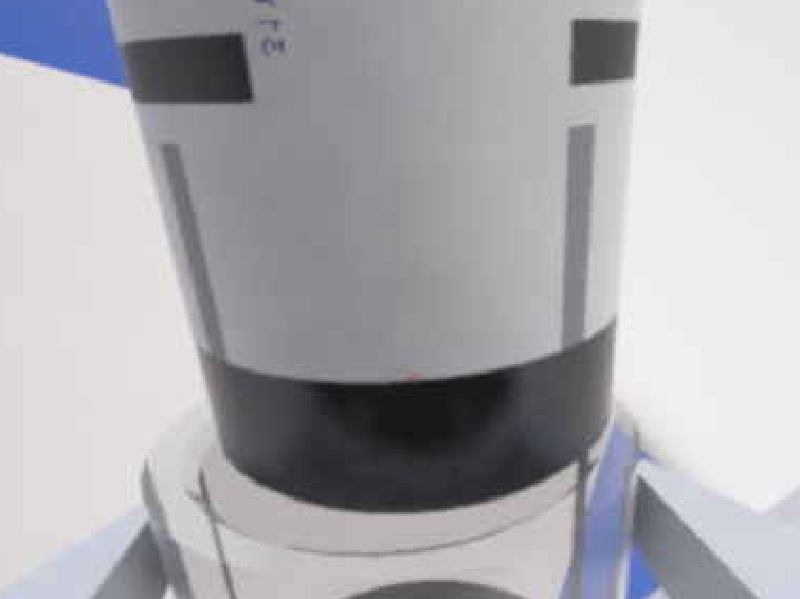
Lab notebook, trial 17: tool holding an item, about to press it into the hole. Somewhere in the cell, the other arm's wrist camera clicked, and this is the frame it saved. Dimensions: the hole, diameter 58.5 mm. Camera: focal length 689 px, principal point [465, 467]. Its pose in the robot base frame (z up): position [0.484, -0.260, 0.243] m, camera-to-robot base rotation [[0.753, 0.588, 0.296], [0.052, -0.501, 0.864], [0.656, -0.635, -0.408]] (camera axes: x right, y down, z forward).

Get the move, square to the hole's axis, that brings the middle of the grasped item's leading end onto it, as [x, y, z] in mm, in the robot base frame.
[-2.5, -0.4, -2.4]
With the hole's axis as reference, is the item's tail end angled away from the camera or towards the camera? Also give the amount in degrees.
1 degree towards
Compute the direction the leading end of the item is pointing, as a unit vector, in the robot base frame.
[0.69, 0.01, -0.73]
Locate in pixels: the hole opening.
[395, 428]
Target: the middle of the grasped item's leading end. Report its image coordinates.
[417, 414]
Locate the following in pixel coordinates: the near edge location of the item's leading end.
[429, 512]
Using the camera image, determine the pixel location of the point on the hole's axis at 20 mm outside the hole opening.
[382, 298]
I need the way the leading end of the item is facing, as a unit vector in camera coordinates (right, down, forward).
[0.04, 0.86, 0.51]
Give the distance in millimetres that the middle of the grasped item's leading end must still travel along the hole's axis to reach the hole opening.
2.1 mm
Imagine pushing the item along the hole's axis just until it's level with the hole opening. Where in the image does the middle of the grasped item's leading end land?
[418, 427]
